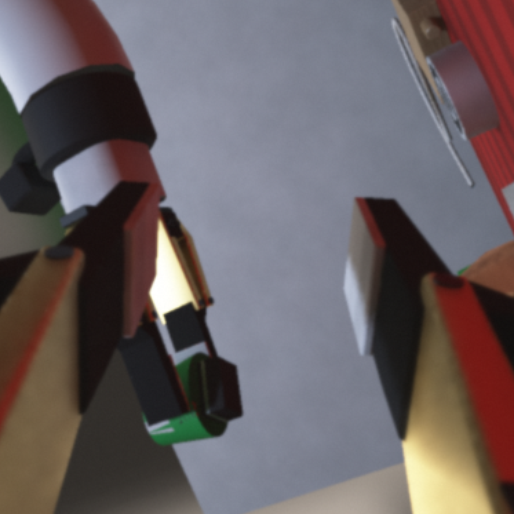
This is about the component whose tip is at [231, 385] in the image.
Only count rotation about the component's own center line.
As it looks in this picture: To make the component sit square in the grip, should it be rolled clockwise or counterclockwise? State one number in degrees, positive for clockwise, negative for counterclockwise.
-28

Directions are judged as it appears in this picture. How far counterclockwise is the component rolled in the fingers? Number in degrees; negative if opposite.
-28
